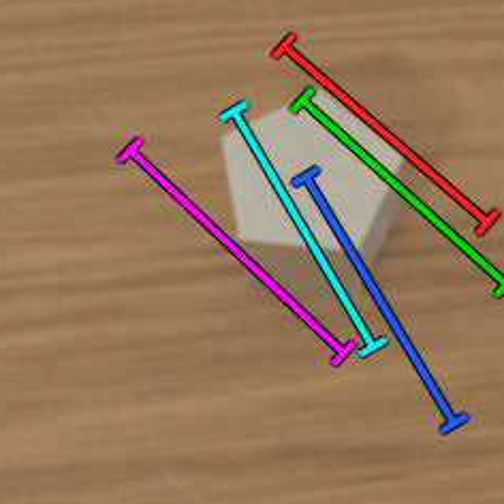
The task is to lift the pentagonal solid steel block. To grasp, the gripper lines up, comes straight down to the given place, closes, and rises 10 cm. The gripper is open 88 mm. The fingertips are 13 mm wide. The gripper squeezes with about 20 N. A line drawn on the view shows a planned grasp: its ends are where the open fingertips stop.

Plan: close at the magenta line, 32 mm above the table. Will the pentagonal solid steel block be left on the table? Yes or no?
Yes
